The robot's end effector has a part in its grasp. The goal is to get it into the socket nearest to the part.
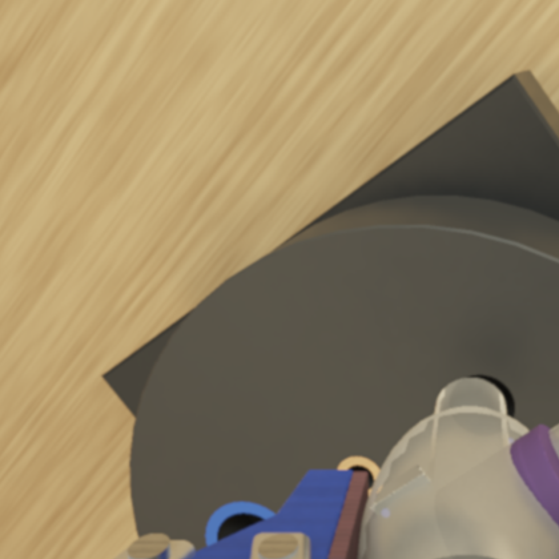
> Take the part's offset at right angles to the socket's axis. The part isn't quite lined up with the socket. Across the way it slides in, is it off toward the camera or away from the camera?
toward
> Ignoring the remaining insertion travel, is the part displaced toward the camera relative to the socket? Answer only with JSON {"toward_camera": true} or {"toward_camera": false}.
{"toward_camera": true}
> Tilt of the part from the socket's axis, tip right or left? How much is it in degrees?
8.3 degrees left
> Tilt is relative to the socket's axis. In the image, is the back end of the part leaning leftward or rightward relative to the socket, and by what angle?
Rightward, 8.3°
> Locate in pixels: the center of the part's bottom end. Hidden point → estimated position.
(470, 408)
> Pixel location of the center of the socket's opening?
(482, 405)
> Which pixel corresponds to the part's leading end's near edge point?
(479, 379)
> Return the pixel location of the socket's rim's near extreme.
(491, 376)
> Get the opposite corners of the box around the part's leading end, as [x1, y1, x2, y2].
[437, 377, 504, 438]
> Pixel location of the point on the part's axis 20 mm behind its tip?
(469, 467)
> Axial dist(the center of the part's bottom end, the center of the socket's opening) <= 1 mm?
no
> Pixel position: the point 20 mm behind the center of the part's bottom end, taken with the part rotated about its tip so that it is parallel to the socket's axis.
(451, 466)
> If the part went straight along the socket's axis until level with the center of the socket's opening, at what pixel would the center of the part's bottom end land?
(480, 380)
